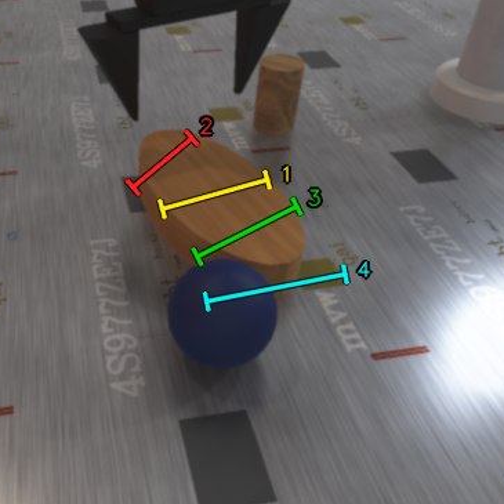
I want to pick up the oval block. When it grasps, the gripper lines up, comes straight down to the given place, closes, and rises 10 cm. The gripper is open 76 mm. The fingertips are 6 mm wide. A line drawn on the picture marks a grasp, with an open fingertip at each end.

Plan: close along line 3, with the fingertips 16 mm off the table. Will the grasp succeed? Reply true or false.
true
